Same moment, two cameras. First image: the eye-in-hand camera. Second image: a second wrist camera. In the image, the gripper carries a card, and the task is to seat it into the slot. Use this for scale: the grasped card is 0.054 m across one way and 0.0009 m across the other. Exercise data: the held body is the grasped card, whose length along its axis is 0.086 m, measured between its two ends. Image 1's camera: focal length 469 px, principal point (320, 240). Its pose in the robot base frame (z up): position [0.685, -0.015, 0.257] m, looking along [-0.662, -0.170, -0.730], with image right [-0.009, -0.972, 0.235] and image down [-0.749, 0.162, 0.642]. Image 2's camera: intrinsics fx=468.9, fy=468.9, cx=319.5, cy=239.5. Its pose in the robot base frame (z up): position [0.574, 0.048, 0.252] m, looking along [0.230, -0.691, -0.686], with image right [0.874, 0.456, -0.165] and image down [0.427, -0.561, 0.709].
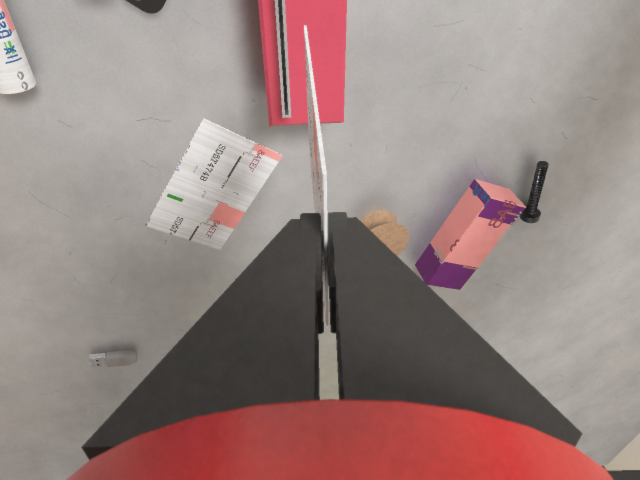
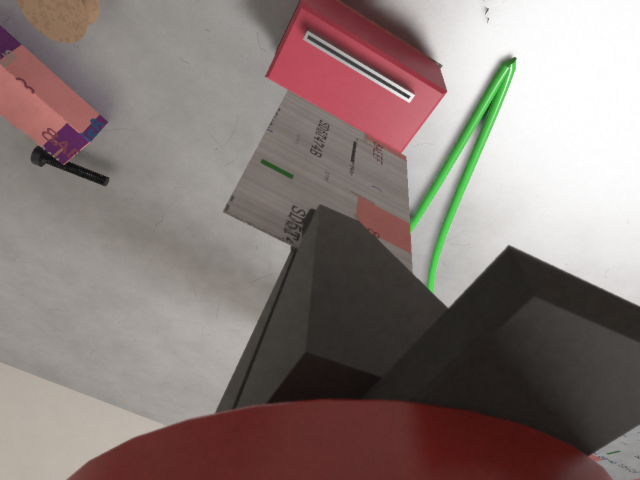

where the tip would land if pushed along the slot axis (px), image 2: (352, 84)
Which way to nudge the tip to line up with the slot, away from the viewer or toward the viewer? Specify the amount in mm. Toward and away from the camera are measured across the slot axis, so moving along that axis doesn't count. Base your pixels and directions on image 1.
0.4 mm away
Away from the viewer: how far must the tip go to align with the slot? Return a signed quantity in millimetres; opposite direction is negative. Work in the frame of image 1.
0.4
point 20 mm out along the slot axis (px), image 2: (358, 83)
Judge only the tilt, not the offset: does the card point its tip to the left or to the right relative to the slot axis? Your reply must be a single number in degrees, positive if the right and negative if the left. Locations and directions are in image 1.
1.2
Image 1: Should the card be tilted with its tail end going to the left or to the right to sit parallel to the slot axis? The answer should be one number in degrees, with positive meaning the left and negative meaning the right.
-1.2
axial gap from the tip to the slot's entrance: 44.5 mm
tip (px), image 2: (348, 124)
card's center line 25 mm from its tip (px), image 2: (342, 152)
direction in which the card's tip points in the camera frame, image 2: [0.12, -0.59, 0.80]
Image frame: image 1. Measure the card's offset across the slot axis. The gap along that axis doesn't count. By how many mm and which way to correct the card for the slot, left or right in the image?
8.3 mm left
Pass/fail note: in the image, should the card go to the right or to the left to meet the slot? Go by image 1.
To the left
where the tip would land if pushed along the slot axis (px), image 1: (301, 56)
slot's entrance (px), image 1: (283, 59)
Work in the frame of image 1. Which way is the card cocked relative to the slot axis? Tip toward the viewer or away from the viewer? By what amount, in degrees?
2.3 degrees toward
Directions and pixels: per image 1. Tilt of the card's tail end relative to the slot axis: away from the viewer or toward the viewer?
away
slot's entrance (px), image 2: (360, 68)
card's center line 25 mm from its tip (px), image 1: (312, 133)
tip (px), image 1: (308, 98)
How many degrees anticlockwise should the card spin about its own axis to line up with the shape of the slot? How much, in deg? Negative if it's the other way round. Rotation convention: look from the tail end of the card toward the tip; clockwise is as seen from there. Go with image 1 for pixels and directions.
-1.0
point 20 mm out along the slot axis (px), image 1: (284, 76)
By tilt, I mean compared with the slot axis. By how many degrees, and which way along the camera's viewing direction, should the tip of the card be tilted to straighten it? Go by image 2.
1.9° toward the camera
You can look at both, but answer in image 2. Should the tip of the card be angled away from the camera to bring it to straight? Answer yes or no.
no
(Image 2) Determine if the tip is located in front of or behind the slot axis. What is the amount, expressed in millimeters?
7.9 mm behind
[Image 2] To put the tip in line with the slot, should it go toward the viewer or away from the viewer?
toward
